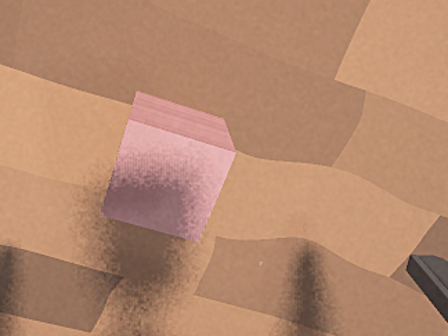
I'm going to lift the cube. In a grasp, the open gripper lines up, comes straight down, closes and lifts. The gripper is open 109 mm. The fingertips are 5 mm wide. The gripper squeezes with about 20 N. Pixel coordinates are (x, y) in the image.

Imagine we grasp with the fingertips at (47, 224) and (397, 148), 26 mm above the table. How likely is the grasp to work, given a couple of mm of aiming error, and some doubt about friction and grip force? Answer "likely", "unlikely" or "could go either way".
could go either way
